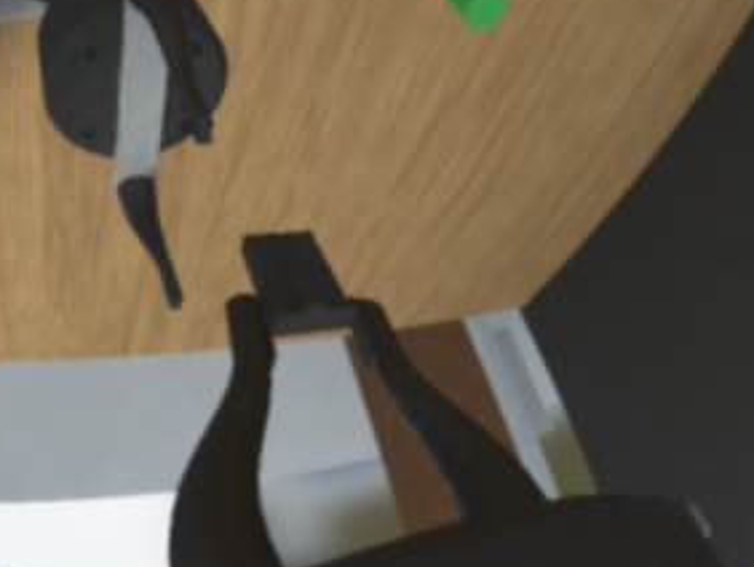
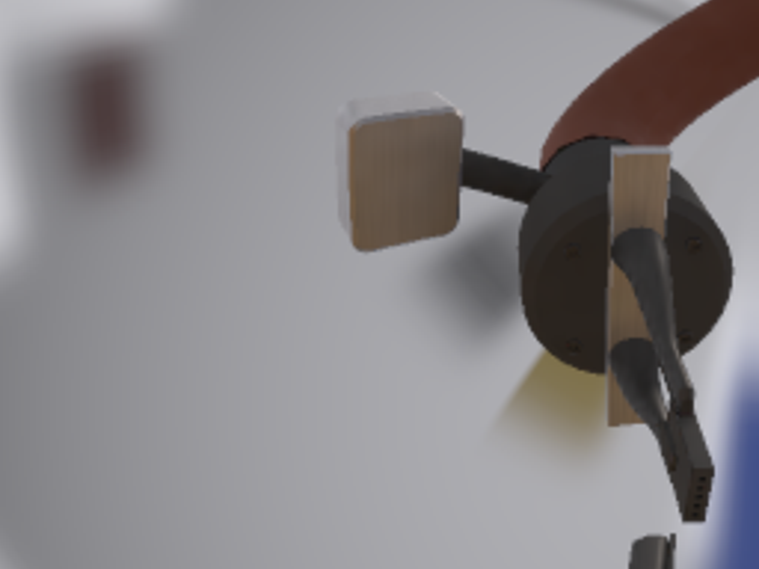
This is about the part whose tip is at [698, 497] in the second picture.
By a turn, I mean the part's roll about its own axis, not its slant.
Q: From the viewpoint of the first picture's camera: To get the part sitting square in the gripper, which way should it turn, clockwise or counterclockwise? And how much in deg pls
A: Clockwise, 5°

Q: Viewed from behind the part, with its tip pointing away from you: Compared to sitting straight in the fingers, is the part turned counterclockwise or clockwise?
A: Counterclockwise
